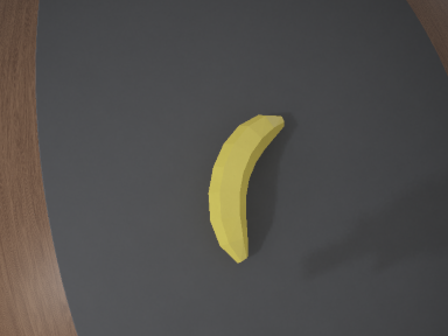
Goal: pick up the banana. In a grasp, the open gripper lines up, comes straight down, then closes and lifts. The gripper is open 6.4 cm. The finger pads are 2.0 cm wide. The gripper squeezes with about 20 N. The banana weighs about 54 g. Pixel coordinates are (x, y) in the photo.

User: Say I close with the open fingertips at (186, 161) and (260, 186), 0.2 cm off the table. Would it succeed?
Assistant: Yes
